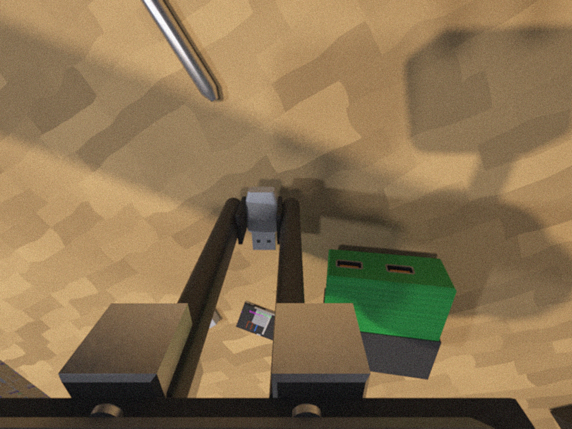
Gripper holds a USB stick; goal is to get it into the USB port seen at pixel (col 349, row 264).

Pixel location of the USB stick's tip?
[264, 247]

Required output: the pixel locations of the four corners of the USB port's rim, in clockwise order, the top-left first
[337, 260], [361, 262], [361, 268], [337, 266]

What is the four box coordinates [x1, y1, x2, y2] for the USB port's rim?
[337, 260, 361, 268]

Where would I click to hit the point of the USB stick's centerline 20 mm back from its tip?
[262, 214]

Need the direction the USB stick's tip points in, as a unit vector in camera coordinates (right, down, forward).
[0.00, 0.88, 0.47]

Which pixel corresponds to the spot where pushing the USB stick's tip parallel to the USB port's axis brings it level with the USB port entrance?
[265, 260]

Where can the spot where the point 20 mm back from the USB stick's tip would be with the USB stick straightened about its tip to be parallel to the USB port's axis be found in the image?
[262, 214]

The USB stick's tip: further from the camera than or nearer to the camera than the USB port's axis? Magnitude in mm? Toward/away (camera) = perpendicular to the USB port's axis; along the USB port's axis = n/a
0.5 mm further

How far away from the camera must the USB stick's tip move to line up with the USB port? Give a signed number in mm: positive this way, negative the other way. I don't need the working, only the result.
-0.5

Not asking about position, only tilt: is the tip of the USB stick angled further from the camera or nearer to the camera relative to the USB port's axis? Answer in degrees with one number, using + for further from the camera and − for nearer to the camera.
0

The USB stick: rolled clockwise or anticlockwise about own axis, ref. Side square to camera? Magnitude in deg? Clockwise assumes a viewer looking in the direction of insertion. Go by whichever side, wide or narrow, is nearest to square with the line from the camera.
7° clockwise

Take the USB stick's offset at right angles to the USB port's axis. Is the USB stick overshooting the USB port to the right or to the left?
left

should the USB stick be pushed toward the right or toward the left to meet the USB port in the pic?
toward the right

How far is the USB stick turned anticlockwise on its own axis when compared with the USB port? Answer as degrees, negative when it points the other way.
9
